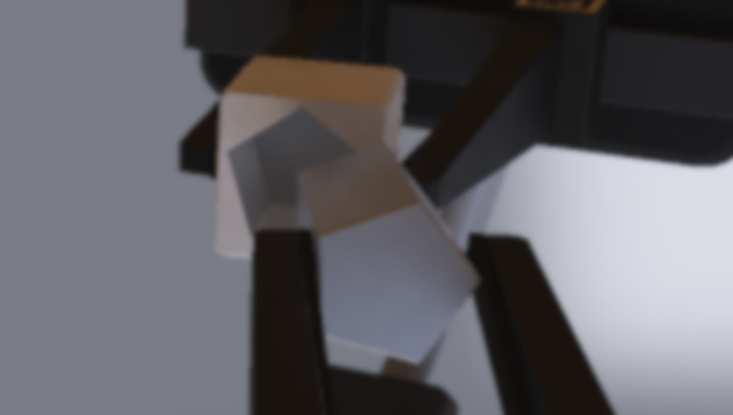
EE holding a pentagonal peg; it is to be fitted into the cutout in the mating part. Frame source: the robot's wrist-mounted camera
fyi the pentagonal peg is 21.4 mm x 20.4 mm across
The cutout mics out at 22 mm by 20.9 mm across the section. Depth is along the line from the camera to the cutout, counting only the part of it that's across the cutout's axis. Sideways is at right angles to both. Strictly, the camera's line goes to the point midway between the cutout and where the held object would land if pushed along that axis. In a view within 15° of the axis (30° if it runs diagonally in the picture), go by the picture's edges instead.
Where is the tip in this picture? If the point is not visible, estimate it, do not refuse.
(360, 214)

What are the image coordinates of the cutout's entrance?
(298, 181)

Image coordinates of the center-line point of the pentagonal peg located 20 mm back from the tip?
(377, 252)

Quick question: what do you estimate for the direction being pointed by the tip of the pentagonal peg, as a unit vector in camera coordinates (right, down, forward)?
[0.00, -0.22, 0.98]

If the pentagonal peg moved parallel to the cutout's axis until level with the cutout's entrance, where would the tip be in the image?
(364, 206)

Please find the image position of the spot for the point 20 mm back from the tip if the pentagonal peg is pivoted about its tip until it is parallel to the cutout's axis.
(340, 262)

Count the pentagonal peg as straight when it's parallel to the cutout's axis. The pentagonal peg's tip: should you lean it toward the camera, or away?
toward

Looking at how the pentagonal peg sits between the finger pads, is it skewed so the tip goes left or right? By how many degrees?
1° right

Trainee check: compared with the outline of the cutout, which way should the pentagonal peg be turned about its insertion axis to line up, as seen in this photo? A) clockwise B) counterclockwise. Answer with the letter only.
B

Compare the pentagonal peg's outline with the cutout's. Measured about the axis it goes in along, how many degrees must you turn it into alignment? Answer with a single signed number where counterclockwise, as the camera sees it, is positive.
+14 degrees

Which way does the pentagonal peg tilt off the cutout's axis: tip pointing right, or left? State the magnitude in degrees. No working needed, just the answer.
11° left
